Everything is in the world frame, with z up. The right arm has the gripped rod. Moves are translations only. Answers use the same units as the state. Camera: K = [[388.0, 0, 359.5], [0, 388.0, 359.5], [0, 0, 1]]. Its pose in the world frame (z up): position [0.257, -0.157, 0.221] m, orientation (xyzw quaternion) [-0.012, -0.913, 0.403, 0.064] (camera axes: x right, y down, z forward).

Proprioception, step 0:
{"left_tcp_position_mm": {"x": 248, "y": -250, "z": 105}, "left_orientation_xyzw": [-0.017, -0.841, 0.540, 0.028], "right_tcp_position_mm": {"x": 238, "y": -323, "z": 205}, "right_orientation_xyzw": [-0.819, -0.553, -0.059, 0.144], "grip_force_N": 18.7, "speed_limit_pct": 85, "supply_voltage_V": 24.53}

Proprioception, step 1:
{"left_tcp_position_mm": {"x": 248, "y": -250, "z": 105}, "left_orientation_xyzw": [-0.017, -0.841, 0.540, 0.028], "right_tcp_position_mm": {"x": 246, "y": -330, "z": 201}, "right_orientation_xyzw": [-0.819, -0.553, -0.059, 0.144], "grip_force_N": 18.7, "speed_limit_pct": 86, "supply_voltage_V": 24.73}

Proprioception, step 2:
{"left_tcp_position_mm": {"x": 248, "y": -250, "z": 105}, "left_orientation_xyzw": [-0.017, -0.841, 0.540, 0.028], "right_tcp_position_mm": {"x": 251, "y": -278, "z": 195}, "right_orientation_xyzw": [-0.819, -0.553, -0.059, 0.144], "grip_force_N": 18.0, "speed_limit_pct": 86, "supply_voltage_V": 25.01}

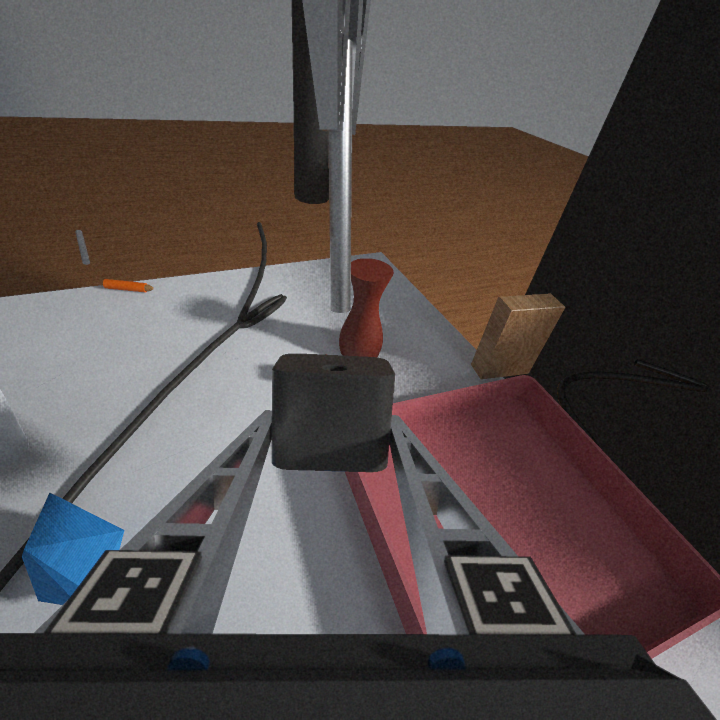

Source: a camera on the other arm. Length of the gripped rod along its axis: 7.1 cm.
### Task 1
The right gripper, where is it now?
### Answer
{"x": 251, "y": -278, "z": 195}

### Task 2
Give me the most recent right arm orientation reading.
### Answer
[-0.819, -0.553, -0.059, 0.144]

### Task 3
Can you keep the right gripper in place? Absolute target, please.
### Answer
{"x": 251, "y": -278, "z": 195}

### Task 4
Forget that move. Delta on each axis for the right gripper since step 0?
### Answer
{"x": 13, "y": 45, "z": -10}
